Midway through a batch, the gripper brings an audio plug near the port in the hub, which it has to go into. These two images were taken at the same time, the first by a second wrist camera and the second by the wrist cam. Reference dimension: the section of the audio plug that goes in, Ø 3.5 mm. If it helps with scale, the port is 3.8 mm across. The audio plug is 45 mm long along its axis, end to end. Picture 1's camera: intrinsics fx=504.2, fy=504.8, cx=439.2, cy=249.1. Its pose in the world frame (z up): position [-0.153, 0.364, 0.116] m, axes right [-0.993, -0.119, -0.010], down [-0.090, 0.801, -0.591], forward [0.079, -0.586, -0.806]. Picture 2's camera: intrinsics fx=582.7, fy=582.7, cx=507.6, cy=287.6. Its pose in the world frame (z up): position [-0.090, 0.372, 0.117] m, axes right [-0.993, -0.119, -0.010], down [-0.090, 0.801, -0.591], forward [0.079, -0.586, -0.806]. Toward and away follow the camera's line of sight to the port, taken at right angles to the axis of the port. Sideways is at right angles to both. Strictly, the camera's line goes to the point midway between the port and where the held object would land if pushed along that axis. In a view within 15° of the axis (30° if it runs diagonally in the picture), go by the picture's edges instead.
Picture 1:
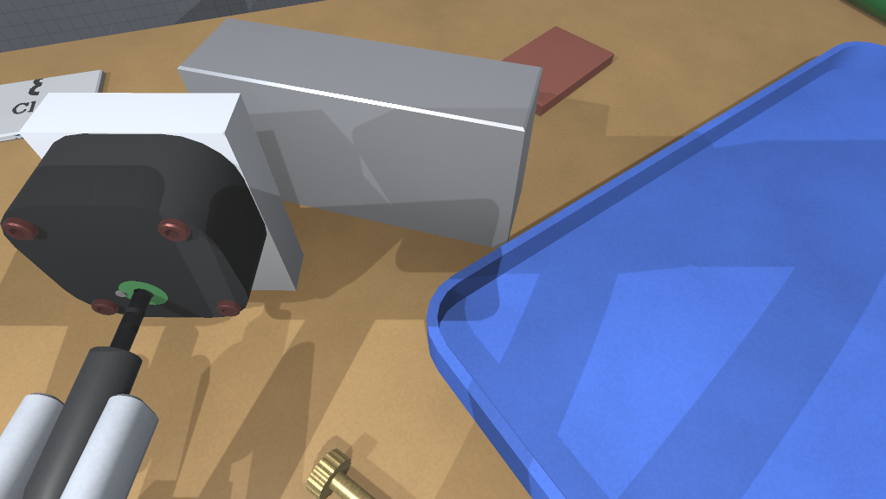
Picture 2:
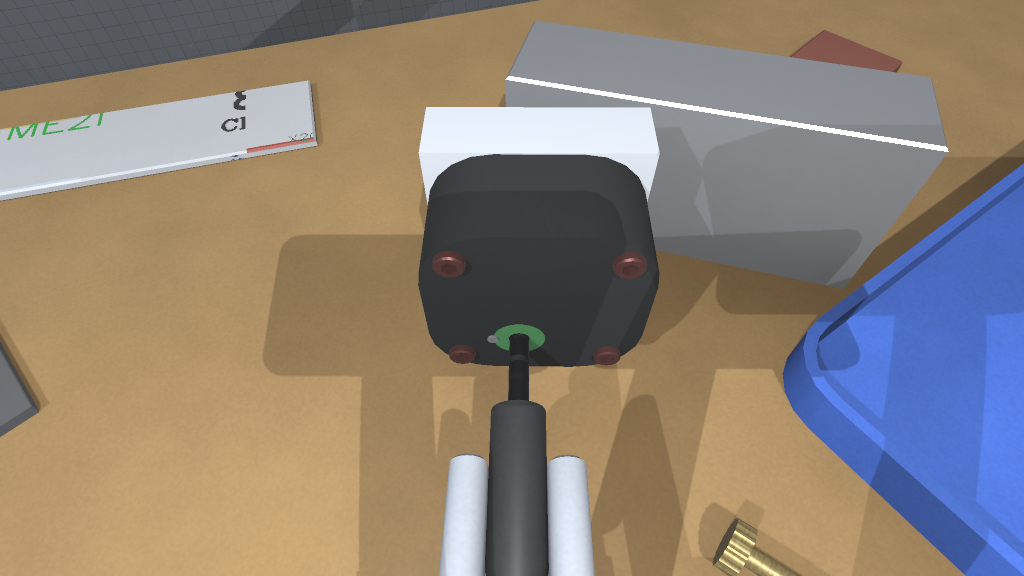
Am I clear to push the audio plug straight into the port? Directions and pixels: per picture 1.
Yes. It's lined up and straight, so guide it straight in.
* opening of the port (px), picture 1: (143, 293)
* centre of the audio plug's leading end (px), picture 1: (143, 293)
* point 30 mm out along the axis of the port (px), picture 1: (80, 442)
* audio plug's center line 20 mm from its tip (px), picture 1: (103, 387)
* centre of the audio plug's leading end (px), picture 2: (519, 339)
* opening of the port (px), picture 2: (519, 338)
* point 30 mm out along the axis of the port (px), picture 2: (517, 510)
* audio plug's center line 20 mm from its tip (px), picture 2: (518, 446)
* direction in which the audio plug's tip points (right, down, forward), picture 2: [0.02, -0.81, 0.59]
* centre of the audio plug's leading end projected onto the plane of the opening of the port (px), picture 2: (519, 338)
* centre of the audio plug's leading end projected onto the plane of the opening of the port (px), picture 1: (143, 293)
